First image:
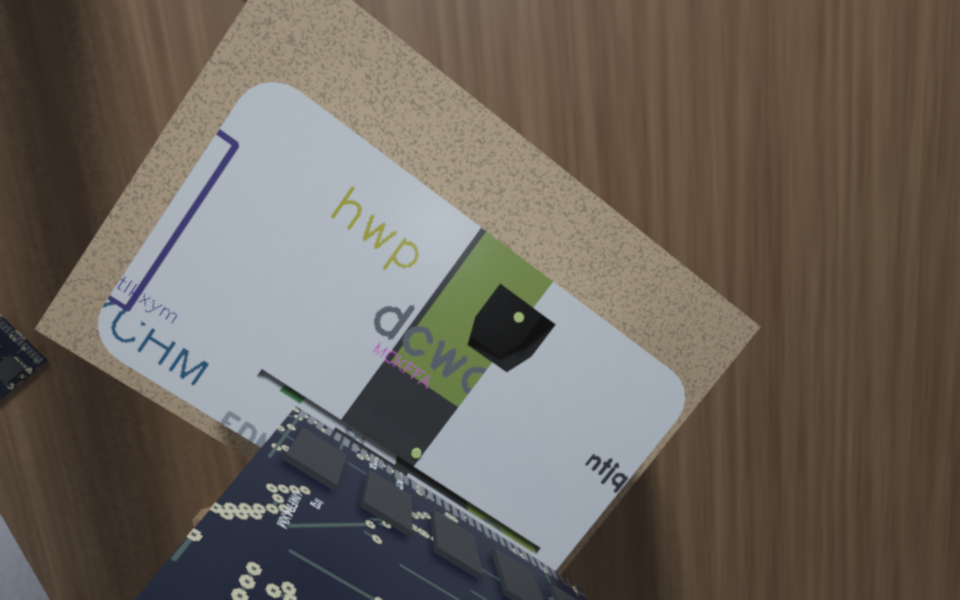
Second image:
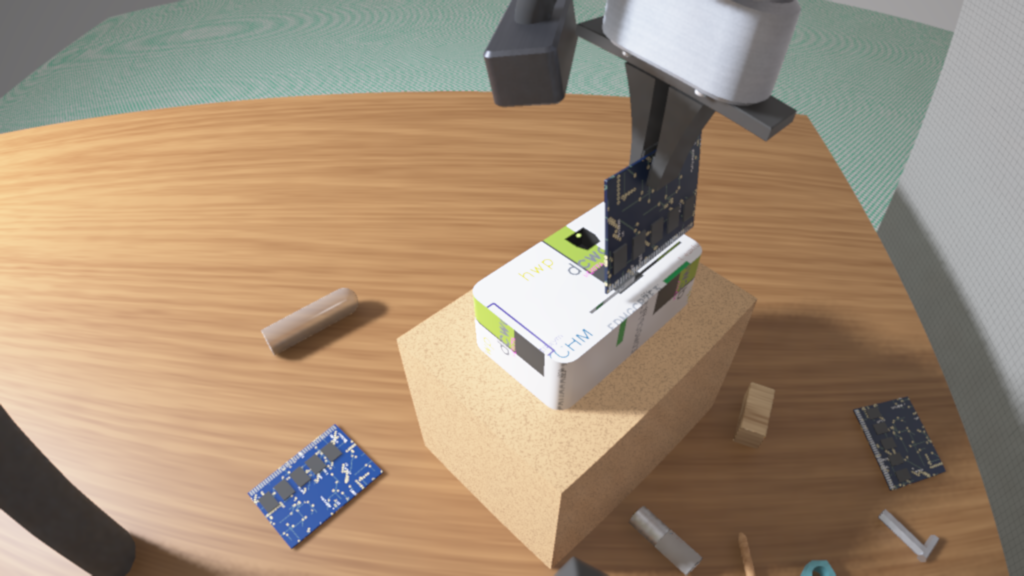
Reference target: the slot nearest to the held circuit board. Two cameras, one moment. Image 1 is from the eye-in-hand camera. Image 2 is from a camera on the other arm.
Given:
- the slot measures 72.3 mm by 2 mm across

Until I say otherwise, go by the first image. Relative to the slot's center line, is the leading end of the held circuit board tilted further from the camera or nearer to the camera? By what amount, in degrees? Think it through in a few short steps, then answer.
If it were straight, the held circuit board would be seen about 32° from end-on
It's seen about 27° from end-on
Its rear end leans 32 - 27 = 5° nearer to the camera, so its leading end points further from the camera
Answer: Further, 5°
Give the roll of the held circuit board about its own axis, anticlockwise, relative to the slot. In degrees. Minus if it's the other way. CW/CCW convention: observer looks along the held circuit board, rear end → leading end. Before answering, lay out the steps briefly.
Across its leading end, its midline runs from [299, 413] to [572, 585]
Matched to the slot, that would run from [299, 413] to [572, 585]
So it's rolled about 0°
Answer: 0
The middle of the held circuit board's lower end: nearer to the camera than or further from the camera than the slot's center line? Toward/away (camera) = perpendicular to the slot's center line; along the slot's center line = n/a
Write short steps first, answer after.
The first image: leading end at [443, 503], slot at [406, 466]
The second image: leading end at [652, 257], slot at [639, 274]
Let g be the gap along the axis, d the offset away from the first image's camera, and s the offset to the right in the first image
s ≈ 8.3 mm
In the first image it looks 6.4 mm out along the axis: 0.47 g + 0.88 d - 0.07 s = 6.4
In the second image it looks 9.4 mm out along the axis: 0.73 g + 0.02 d + 0.68 s = 9.4
Solving: g = 5.0 mm, d = 5.3 mm
Answer: Further
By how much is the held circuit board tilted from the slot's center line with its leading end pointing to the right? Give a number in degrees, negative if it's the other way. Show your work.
Leading end at [443, 503]
20 mm back along its center line: [452, 562]
If it were straight, that would be at [443, 574]
The difference has a component of 8.2 px to the right
At about 6.08 px/mm, that's 8.2 / 6.08 = 1.3 mm
Its rear end leans asin(1.3 / 20) = 4° that way, so its leading end points to the left
Answer: -4
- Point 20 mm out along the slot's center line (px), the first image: [397, 524]
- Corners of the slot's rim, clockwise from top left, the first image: [266, 371], [537, 545], [532, 551], [261, 379]
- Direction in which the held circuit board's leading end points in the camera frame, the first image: [-0.14, -0.06, 0.99]
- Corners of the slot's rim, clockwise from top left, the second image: [590, 310], [677, 241], [680, 243], [593, 313]
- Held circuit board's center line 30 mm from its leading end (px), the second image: [655, 206]
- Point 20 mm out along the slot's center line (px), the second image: [644, 243]
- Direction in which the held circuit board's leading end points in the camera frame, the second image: [0.10, 0.76, 0.65]
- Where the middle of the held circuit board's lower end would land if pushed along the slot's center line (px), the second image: [651, 265]
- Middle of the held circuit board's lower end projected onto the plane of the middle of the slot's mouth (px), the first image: [443, 490]
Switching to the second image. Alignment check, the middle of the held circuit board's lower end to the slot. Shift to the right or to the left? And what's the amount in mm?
Left, 4.9 mm
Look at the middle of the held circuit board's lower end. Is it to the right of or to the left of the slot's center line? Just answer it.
Right
